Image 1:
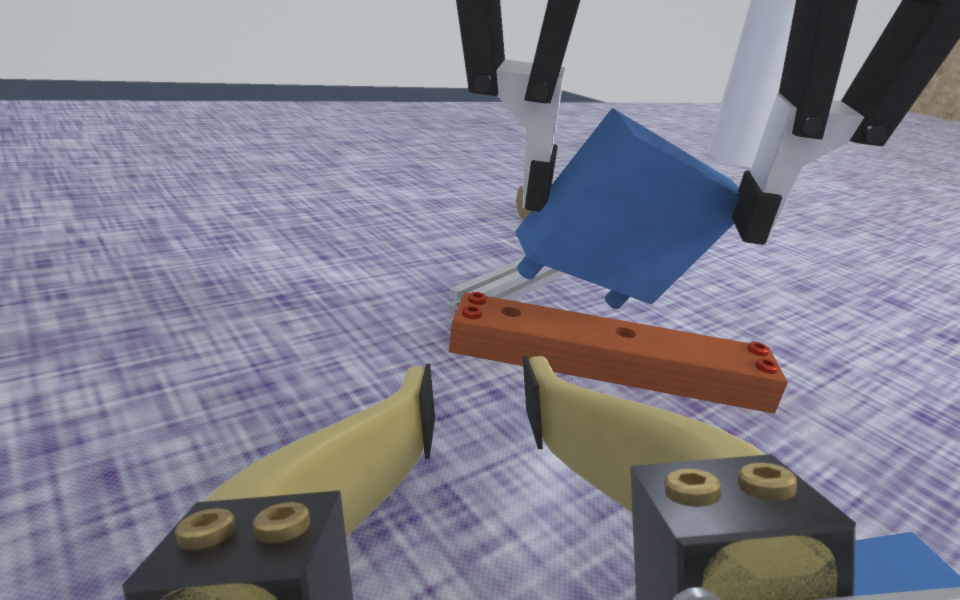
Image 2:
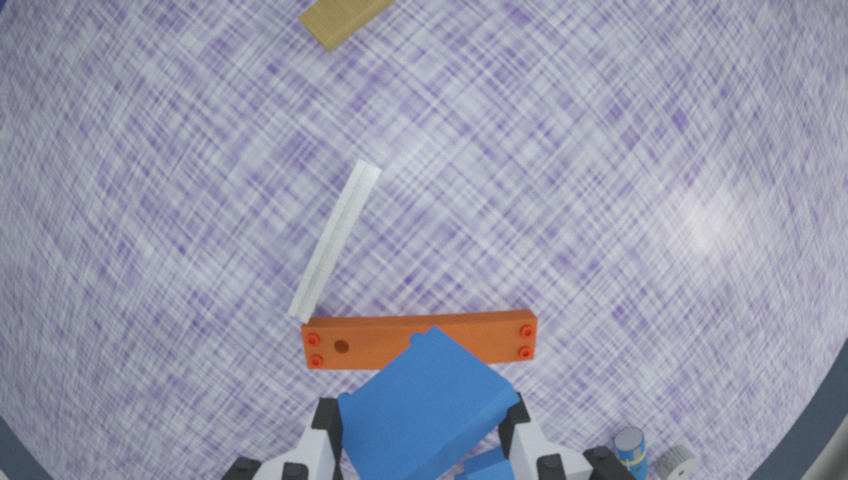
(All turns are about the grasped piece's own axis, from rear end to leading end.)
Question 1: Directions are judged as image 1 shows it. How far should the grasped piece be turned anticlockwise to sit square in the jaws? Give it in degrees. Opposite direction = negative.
-29
